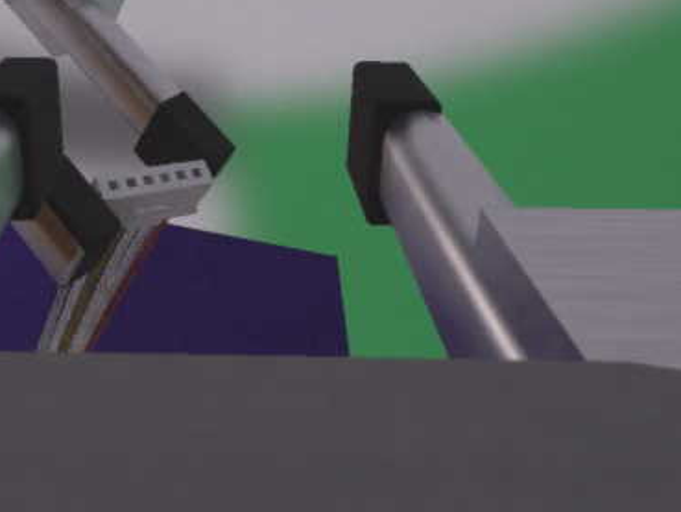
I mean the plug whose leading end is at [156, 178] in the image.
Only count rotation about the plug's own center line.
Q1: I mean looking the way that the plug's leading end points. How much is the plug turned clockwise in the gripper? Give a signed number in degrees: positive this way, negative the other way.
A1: -22
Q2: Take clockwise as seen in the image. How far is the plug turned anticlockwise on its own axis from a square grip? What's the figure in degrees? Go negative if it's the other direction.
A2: -22
